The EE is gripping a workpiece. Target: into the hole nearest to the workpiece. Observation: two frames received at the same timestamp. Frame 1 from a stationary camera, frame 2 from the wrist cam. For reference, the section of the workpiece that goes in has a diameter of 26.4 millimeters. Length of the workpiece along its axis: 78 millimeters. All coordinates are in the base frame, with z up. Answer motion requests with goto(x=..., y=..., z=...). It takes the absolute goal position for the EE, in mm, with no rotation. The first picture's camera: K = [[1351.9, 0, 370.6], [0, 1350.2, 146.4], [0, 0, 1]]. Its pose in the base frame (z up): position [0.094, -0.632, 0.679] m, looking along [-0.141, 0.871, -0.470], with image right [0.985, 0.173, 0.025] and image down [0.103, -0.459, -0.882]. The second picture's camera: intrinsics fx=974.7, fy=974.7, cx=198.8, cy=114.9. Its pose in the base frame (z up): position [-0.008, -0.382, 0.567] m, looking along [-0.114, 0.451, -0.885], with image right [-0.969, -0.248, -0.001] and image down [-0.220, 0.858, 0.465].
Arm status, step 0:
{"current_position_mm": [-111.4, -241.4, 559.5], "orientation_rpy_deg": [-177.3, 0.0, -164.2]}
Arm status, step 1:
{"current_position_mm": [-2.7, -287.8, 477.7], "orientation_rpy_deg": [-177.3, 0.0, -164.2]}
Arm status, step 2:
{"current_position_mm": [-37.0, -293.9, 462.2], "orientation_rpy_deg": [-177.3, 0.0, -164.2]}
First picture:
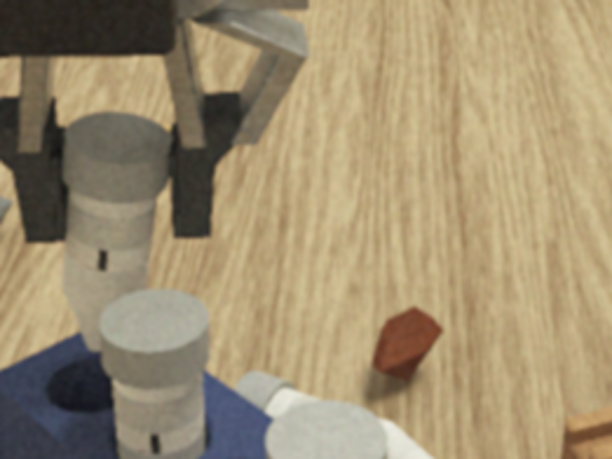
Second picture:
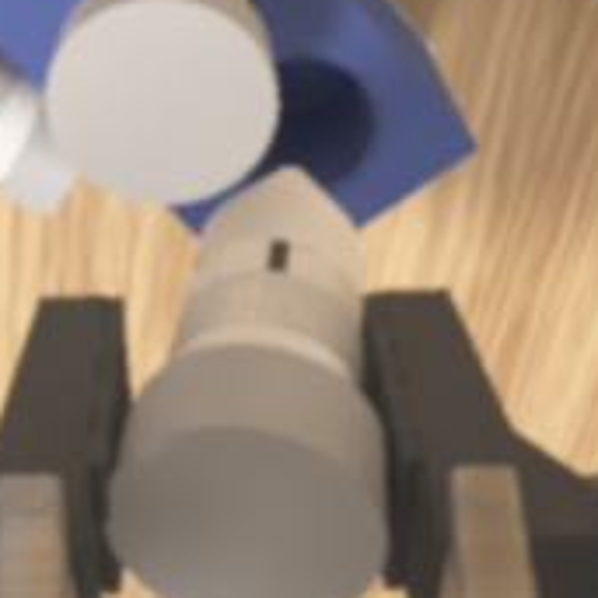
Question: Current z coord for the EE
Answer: 462.2
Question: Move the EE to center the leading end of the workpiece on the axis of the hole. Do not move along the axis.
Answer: goto(x=-37.8, y=-299.0, z=462.2)
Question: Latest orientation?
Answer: [-177.3, 0.0, -164.2]
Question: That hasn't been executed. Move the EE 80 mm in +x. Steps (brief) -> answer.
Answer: Now at [-37.0, -293.9, 462.2]
Move by [80.0, 0.0, 0.0]
x: -37.0 + 80.0 = 43.0
y: -293.9 + 0.0 = -293.9
z: 462.2 + 0.0 = 462.2
Final answer: goto(x=43.0, y=-293.9, z=462.2)
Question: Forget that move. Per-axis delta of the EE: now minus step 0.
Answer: [74.4, -52.5, -97.3]
